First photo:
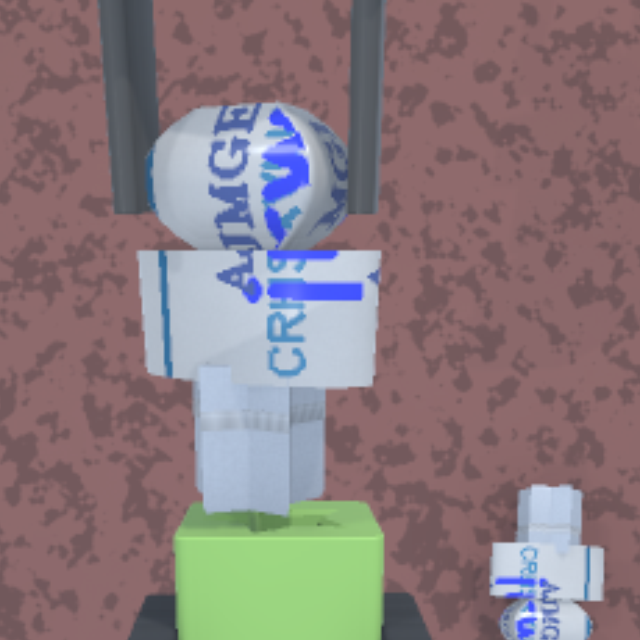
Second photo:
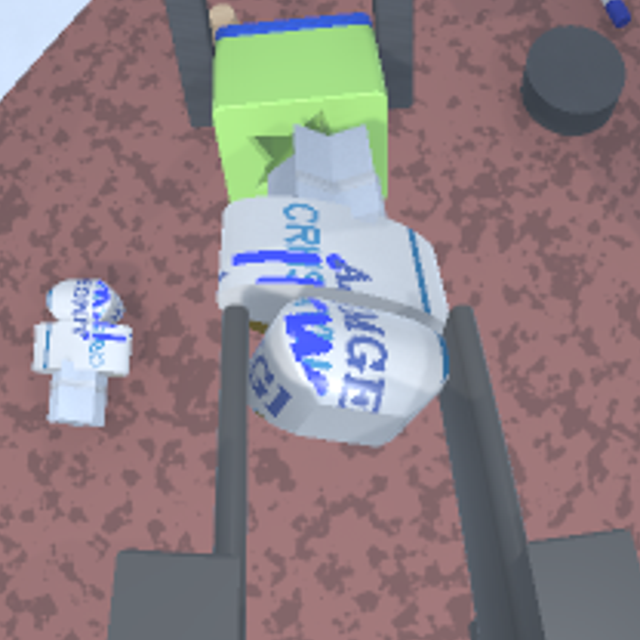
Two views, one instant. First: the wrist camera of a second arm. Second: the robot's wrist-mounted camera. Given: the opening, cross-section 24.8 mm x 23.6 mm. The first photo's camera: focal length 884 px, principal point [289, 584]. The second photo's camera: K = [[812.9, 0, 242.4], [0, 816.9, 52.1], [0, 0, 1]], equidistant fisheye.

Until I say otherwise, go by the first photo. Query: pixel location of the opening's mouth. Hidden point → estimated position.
[279, 517]
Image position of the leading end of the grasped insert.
[256, 499]
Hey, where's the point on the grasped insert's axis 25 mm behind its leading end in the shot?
[254, 361]
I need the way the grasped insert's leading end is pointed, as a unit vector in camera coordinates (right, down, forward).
[0.00, 0.93, 0.36]
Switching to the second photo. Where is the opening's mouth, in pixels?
[305, 159]
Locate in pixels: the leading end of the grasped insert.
[325, 160]
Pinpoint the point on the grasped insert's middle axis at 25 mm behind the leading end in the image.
[334, 247]
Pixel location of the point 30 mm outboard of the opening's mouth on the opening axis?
[313, 271]
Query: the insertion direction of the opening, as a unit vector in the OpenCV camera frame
[0.00, -0.63, 0.78]
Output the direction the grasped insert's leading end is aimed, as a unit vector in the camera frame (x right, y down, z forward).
[0.01, -0.56, 0.83]
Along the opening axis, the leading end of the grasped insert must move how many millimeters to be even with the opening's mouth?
4.0 mm
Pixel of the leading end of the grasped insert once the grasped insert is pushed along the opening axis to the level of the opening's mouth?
[323, 146]
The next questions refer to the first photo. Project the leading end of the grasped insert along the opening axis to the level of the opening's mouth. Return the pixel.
[256, 521]
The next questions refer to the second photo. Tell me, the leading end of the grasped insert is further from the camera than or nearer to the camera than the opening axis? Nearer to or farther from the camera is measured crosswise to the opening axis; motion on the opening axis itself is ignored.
Nearer
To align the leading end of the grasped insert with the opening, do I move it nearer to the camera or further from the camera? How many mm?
3.4 mm further
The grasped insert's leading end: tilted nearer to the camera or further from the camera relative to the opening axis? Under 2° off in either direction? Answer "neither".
Further
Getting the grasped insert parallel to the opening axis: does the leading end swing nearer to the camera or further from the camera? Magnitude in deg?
5° nearer
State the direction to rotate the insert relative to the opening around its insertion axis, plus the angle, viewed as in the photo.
counterclockwise, 26°
